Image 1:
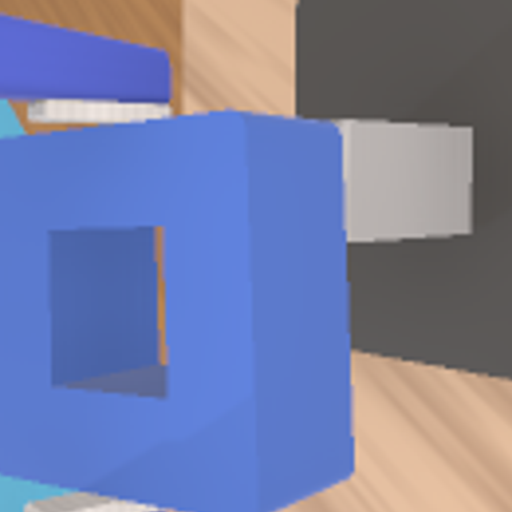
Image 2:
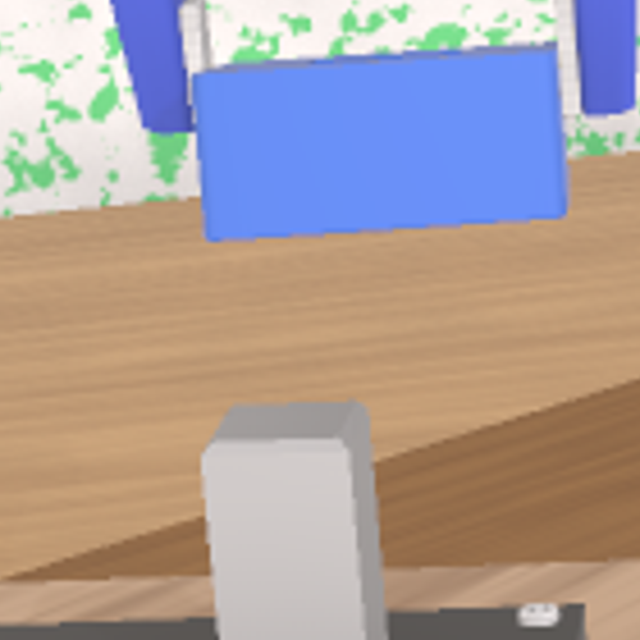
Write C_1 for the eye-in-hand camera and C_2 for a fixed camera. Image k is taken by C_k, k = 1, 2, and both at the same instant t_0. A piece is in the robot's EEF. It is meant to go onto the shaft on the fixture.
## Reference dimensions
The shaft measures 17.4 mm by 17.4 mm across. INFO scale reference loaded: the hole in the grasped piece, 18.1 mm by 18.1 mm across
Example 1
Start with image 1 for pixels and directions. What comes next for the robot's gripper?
Tilt the piece's rear end 8.5° away from the camera, pivoting on its leading end. Roll it 4.1° clockwise, as seen from its rear end. Shift the piece 15 mm up in the image and 5 mm away from the camera. Then guide it straight on.

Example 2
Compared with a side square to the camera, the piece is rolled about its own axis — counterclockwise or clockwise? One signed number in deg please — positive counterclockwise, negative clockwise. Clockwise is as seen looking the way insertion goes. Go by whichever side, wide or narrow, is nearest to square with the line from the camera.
-6.8

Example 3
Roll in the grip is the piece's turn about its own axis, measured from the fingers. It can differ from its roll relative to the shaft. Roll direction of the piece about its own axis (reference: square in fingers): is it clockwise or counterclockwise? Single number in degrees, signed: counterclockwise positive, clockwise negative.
4.0
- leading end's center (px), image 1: (210, 296)
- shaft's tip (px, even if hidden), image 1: (298, 180)
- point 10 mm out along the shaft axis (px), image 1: (251, 180)
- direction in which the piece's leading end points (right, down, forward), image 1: [0.61, 0.02, 0.80]
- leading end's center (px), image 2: (396, 215)
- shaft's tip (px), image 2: (285, 421)
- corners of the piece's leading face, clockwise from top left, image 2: (202, 242), (243, 212), (570, 190), (567, 218)
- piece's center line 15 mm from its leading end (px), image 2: (386, 88)
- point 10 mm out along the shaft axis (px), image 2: (277, 340)
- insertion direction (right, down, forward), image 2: [0.05, 0.95, 0.30]
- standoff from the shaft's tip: 23 mm
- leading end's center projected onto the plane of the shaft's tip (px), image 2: (411, 401)
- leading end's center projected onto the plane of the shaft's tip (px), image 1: (328, 282)

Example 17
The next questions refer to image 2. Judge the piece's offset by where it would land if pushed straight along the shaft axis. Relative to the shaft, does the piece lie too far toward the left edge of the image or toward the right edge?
It lies too far toward the right edge.
